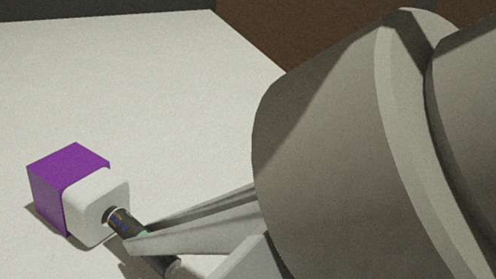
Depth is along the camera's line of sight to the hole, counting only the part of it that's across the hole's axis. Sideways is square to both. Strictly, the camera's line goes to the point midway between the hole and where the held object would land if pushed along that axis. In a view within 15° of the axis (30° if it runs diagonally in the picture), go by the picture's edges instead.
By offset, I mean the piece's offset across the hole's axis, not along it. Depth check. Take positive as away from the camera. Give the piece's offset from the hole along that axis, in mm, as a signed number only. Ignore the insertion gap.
-3.1
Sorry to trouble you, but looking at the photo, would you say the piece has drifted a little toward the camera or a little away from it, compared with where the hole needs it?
toward
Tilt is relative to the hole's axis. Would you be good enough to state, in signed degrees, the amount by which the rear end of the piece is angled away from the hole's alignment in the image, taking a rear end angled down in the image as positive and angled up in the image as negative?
+6°
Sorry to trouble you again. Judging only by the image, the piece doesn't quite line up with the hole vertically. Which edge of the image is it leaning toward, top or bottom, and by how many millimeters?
Top, 1.8 mm
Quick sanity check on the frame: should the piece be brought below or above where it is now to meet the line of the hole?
Below
